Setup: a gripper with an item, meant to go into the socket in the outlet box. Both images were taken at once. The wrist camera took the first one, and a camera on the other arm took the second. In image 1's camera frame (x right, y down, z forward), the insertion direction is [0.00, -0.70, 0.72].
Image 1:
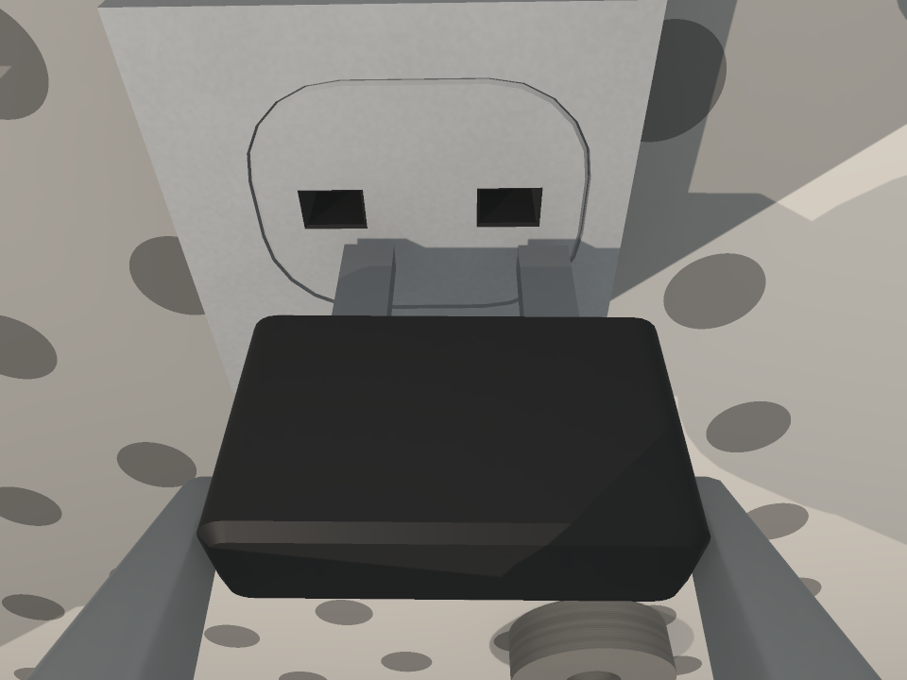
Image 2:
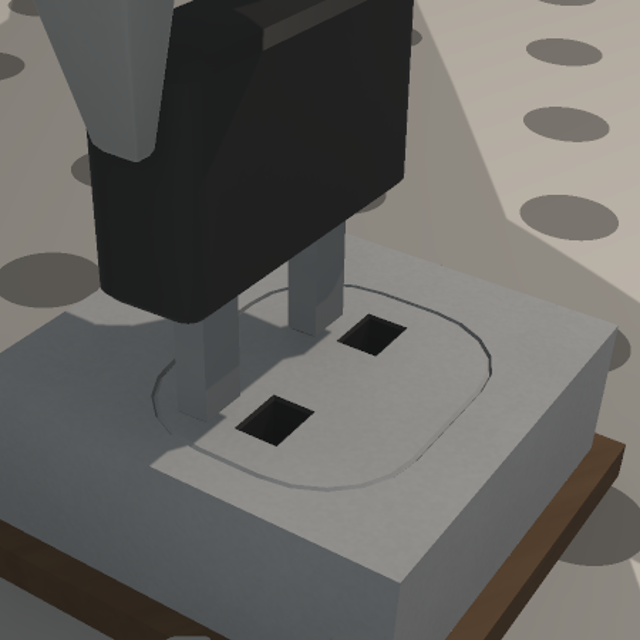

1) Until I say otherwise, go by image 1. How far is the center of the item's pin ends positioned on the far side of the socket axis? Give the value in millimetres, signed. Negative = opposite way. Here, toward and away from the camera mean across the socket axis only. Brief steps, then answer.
Image 1: leading end at (456, 254), socket at (420, 208)
Image 2: leading end at (265, 363), socket at (326, 375)
Let g be the gap along the axis, d the offset away from image 1's camera, and s the offset to the right in image 1
s ≈ 4.6 mm
In image 1 it looks 5.5 mm out along the axis: 0.55 g + 0.83 d - 0.04 s = 5.5
In image 2 it looks 0.9 mm out along the axis: 0.82 g + 0.3 d - 0.48 s = 0.9
Solving: g = 1.7 mm, d = 5.7 mm
Final answer: +5.7

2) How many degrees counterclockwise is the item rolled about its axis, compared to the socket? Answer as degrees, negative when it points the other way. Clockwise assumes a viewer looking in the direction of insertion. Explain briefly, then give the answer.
Across its leading end, its midline runs from (346, 253) to (565, 255)
Matched to the socket, that would run from (346, 255) to (565, 254)
So it's rolled about 1° clockwise
Final answer: -1

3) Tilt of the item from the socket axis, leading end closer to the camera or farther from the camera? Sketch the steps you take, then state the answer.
If it were straight, the item would be seen about 37° from end-on
It's seen about 40° from end-on
Its back end leans 40 - 37 = 3° farther from the camera, so its leading end points closer to the camera
Final answer: Closer

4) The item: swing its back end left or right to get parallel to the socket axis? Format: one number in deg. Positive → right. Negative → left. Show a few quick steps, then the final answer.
Leading end at (456, 254)
30 mm back along its center line: (454, 449)
If it were straight, that would be at (456, 440)
The difference has a component of 2.1 px left
At about 10.09 px/mm, that's 2.1 / 10.09 = 0.2 mm
Its back end leans asin(0.2 / 30) = 0° that way
Final answer: 0
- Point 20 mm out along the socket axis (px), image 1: (414, 316)
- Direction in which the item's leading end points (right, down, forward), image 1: [0.01, -0.73, 0.68]
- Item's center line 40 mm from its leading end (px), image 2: (262, 28)
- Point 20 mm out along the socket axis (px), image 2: (336, 226)
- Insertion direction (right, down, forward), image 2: [-0.03, 0.82, 0.58]
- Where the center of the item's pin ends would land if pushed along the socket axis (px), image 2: (264, 375)
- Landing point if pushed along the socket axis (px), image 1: (456, 246)

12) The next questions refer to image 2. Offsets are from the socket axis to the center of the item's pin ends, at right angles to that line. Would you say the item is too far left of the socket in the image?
Yes
